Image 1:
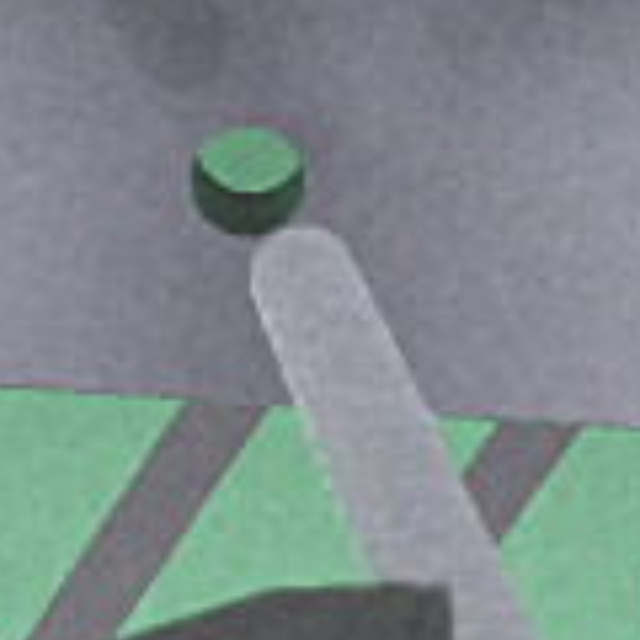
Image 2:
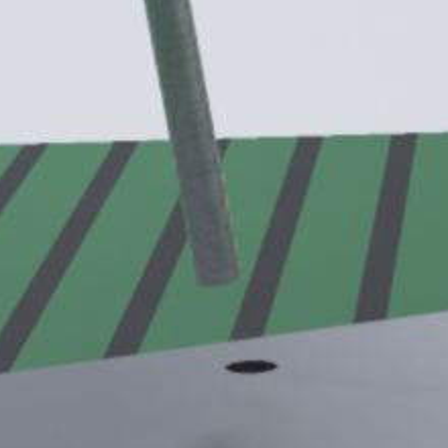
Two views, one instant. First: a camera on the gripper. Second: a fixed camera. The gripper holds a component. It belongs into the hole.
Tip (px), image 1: (301, 276)
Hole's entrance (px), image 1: (246, 182)
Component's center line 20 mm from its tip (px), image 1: (378, 448)
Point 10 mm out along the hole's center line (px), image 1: (242, 249)
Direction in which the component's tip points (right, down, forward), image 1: [-0.24, -0.38, 0.89]
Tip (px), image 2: (218, 279)
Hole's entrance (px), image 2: (251, 366)
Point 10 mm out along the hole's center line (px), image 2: (247, 272)
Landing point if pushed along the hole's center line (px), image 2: (222, 367)
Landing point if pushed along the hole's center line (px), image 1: (302, 212)

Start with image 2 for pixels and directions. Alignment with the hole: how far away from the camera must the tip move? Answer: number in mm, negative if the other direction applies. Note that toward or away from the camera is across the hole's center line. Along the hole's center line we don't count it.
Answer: 0

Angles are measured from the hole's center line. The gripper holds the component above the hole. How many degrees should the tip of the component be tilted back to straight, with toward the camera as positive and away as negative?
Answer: +3°

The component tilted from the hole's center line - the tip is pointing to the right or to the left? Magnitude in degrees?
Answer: 8 degrees right

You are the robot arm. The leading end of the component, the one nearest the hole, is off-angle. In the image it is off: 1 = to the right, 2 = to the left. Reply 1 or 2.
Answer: 1

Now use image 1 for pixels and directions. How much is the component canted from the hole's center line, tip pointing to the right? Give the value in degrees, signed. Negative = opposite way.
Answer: -9

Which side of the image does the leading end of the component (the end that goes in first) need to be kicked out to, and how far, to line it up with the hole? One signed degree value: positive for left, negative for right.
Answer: -9°
